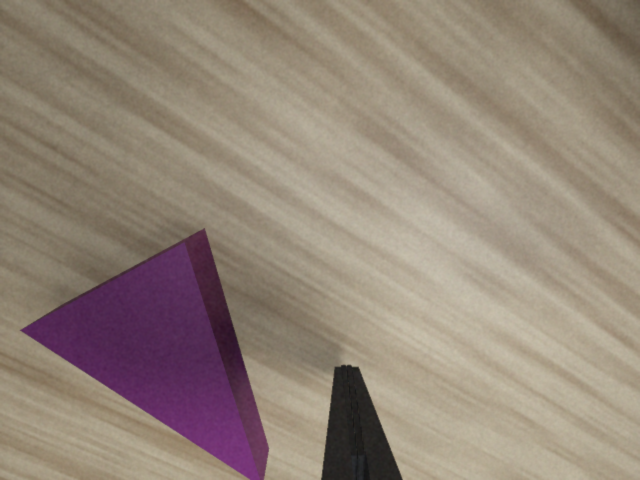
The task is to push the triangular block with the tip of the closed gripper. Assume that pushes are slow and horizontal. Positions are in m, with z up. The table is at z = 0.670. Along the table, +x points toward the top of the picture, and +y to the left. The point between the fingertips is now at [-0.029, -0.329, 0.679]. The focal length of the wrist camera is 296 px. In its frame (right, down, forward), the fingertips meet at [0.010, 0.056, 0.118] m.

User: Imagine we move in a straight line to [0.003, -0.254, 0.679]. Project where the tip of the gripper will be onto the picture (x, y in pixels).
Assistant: [144, 308]

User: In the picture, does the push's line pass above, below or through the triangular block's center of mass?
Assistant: Above it

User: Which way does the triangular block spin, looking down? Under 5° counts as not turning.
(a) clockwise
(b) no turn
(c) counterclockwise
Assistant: c
